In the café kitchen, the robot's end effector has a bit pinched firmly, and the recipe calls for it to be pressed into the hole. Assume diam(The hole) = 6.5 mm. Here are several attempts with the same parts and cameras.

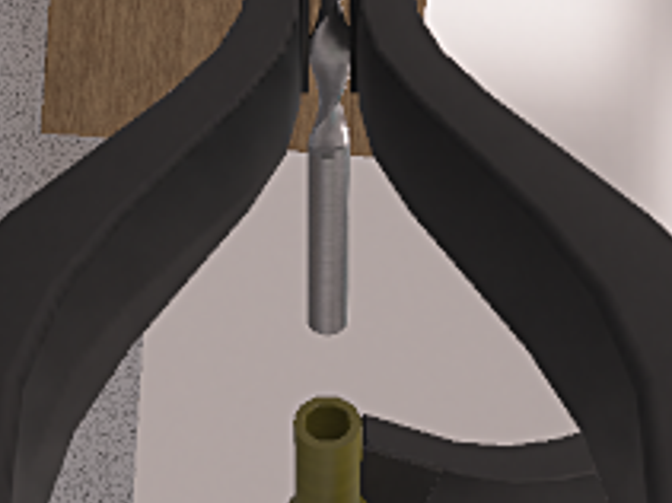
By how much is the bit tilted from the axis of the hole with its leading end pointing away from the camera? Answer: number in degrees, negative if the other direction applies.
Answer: 0

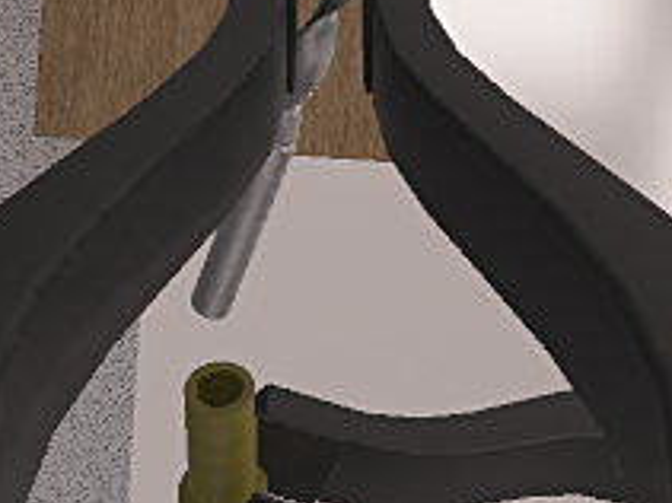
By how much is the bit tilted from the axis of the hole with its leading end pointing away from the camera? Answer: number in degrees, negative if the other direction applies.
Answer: 2

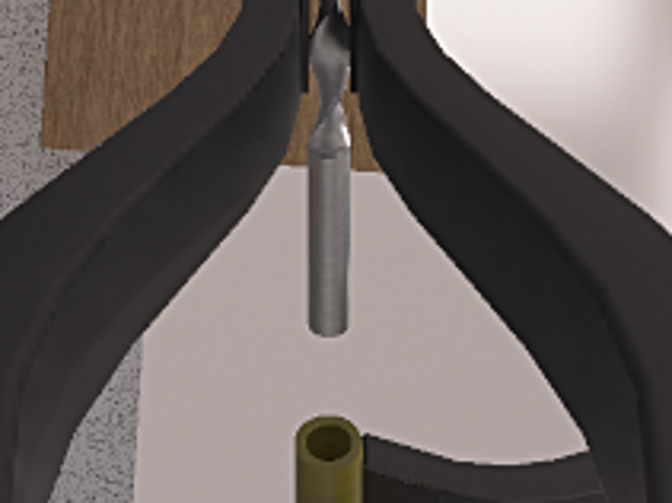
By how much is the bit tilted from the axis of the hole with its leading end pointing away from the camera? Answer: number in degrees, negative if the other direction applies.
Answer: 0
